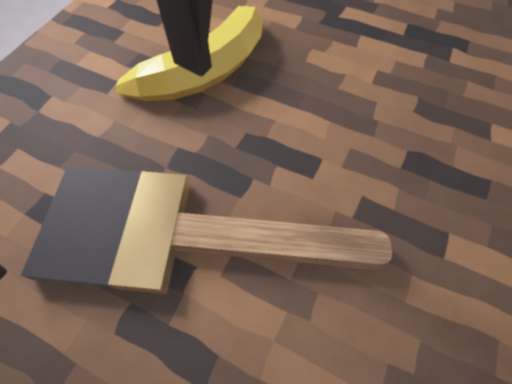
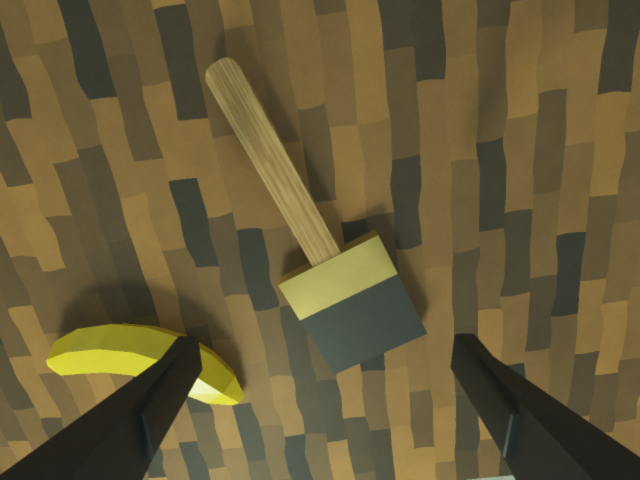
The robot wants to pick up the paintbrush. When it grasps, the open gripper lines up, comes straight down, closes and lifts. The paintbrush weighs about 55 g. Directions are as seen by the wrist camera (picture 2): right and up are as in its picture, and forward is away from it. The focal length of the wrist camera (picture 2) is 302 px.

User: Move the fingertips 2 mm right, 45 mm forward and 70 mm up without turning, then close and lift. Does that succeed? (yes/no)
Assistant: yes

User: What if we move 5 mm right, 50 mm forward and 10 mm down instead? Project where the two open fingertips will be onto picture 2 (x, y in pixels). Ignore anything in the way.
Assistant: (243, 337) and (422, 336)

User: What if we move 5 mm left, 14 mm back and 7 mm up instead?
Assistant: (171, 348) and (454, 346)

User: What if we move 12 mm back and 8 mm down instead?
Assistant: (187, 387) and (466, 386)

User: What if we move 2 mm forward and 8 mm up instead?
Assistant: (203, 331) and (449, 329)

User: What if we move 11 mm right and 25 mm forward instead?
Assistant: (243, 334) and (452, 332)

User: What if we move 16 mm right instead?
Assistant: (239, 352) and (490, 351)

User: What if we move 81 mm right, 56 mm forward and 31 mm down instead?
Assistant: (372, 369) and (546, 368)

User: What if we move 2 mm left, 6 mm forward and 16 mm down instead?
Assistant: (201, 385) and (441, 384)
